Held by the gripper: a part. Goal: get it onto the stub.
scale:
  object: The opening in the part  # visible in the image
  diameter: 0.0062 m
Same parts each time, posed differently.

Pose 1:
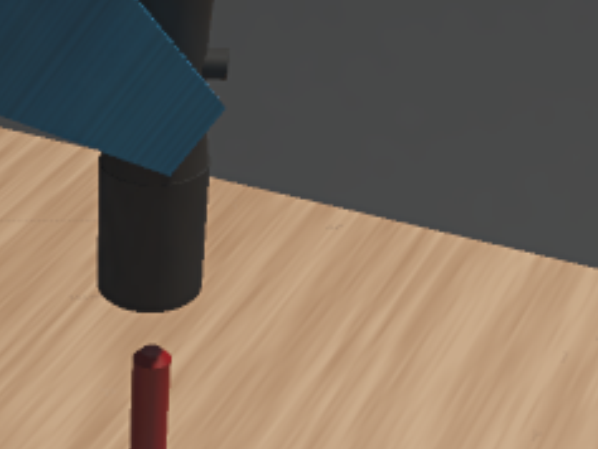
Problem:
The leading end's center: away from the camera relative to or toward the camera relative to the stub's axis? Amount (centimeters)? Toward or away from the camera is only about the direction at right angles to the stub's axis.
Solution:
0.11 cm away
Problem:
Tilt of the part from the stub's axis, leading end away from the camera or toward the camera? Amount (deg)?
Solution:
0 degrees
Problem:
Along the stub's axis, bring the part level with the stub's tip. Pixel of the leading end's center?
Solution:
x=146, y=346
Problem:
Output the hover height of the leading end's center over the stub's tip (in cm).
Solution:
1.06

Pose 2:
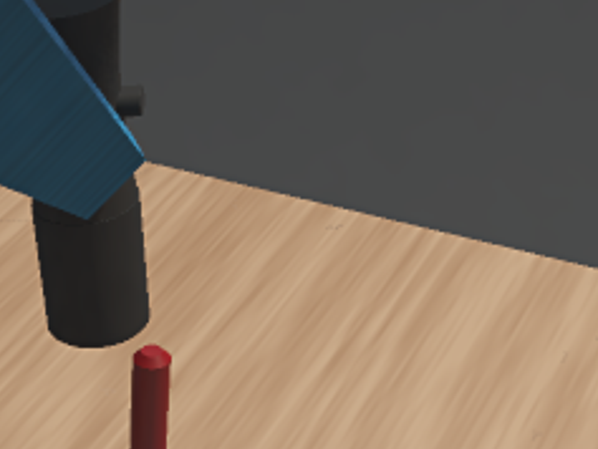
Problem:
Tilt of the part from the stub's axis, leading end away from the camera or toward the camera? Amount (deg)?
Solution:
1 degree toward
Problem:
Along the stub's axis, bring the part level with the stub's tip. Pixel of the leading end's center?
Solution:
x=98, y=351
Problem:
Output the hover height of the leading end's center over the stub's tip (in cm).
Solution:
0.54

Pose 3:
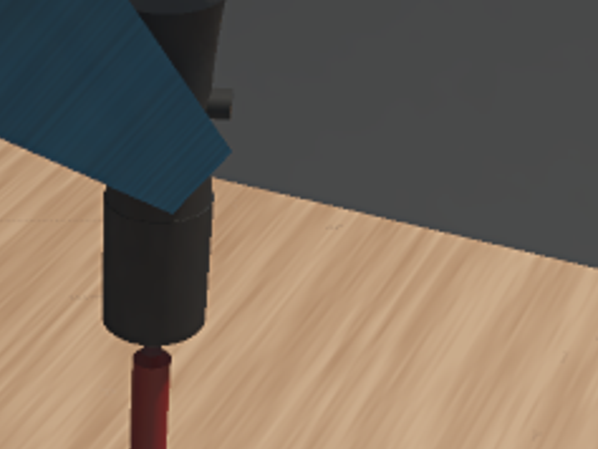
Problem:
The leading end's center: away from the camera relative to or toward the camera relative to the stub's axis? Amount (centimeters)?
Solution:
0.00 cm
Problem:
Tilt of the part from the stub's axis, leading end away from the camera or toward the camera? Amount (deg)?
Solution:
0 degrees
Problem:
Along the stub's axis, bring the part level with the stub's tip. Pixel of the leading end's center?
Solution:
x=152, y=350
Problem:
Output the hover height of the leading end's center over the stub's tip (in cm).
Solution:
0.57

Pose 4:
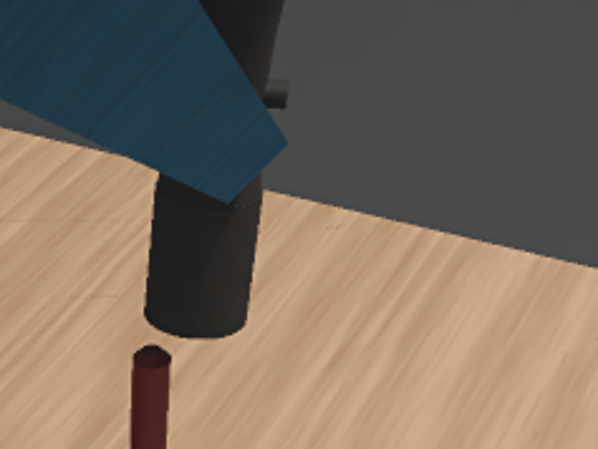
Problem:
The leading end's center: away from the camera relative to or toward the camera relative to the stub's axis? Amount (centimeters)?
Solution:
0.22 cm away
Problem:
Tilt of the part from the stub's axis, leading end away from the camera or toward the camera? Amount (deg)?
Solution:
8 degrees toward
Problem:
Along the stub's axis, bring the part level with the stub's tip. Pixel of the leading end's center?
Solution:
x=193, y=343
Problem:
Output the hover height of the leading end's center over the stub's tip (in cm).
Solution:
0.46

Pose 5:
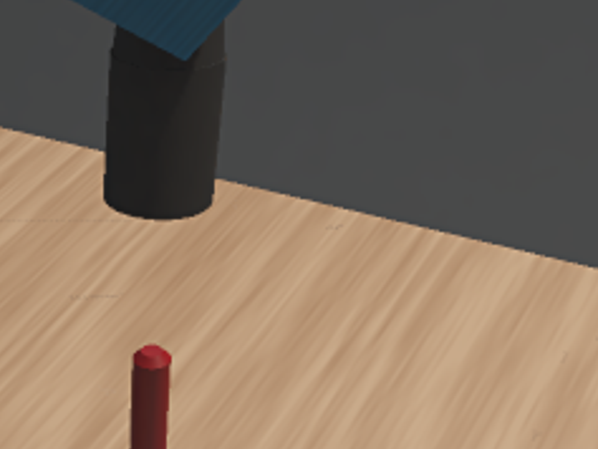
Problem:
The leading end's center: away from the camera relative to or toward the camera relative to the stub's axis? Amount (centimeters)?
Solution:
0.00 cm
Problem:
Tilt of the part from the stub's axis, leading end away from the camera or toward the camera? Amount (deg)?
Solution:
7 degrees toward
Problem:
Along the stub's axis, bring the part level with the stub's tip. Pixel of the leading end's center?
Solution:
x=151, y=350
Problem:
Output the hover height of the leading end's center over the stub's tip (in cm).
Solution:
2.50

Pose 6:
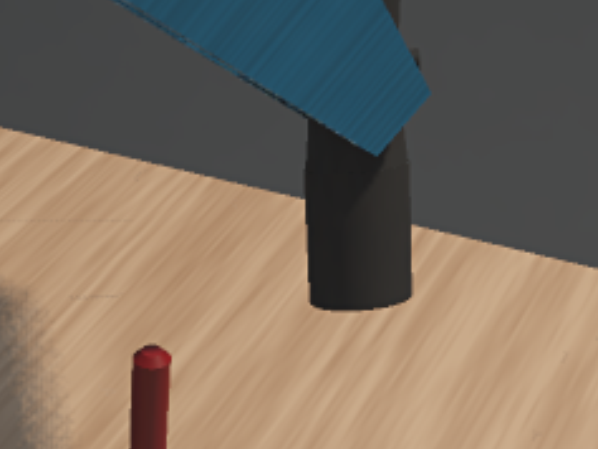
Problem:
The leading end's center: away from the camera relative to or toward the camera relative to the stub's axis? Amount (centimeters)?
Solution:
1.35 cm away
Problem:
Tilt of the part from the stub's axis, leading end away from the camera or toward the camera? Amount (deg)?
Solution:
20 degrees toward
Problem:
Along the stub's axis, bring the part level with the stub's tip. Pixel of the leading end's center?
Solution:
x=357, y=315
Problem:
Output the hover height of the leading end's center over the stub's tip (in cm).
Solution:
0.28

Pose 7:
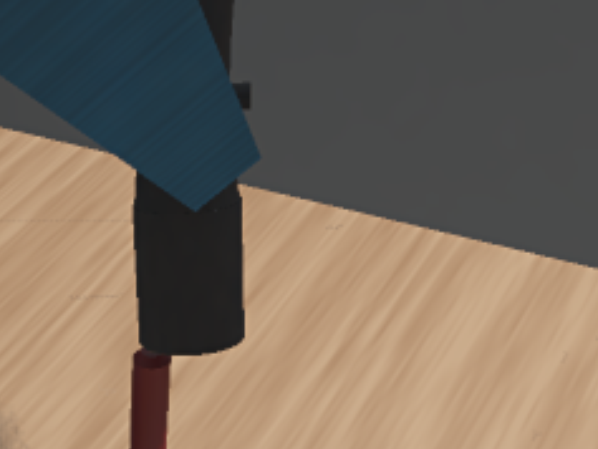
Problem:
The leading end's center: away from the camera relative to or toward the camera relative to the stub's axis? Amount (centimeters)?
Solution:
0.42 cm toward
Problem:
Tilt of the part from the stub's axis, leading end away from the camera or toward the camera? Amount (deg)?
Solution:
17 degrees toward
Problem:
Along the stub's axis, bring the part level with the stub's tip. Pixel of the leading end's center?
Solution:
x=189, y=368
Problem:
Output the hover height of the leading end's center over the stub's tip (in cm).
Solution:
0.49

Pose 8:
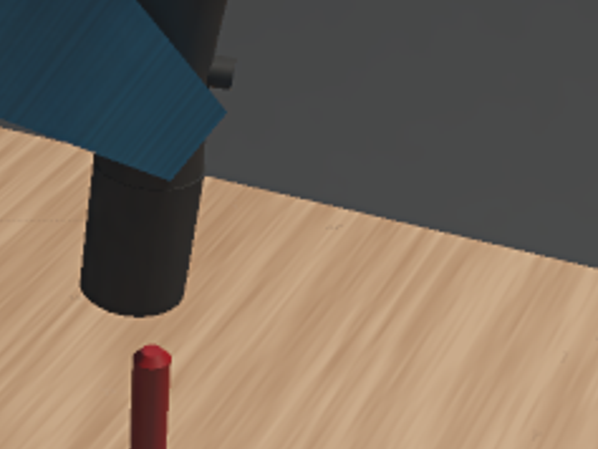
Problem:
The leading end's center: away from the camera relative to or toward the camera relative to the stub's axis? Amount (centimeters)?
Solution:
0.11 cm toward
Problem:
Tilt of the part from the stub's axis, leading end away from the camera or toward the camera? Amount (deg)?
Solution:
0 degrees
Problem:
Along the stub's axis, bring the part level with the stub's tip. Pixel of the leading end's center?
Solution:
x=129, y=354
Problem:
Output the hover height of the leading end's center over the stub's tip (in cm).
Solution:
1.14
